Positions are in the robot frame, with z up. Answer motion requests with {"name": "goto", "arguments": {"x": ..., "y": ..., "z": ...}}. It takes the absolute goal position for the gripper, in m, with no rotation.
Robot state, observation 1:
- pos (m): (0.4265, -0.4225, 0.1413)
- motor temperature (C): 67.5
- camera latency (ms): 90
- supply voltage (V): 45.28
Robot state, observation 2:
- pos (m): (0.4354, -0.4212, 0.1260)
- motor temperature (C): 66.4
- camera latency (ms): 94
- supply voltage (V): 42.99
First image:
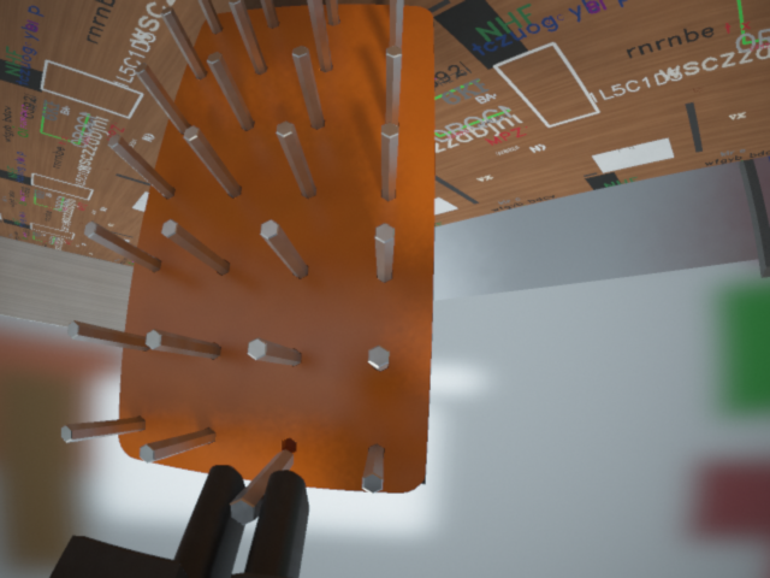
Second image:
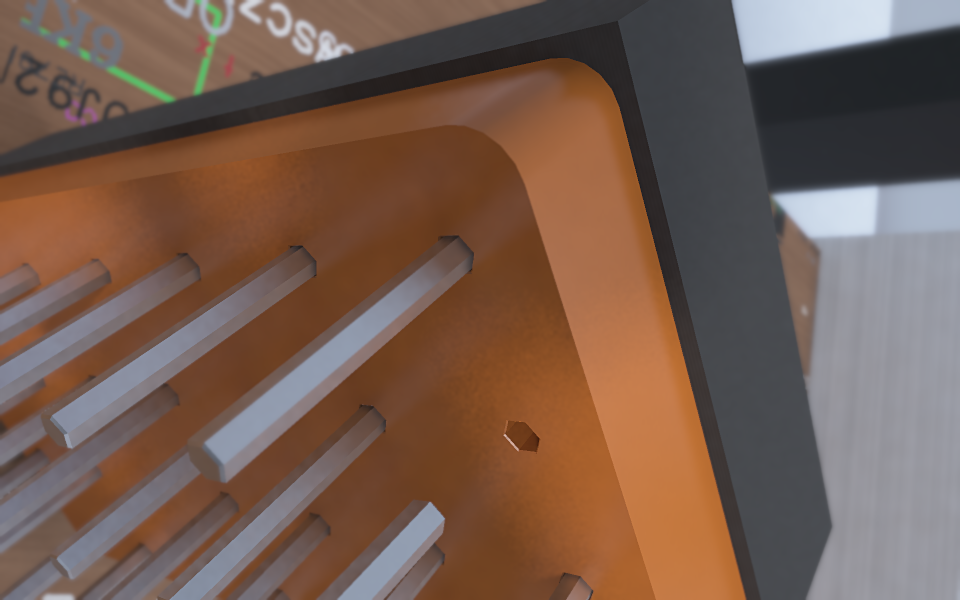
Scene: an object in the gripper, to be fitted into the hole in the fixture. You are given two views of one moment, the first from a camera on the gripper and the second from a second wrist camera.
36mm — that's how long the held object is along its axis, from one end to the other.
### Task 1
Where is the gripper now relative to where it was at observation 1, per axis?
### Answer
(0.0089, 0.0013, -0.0153)
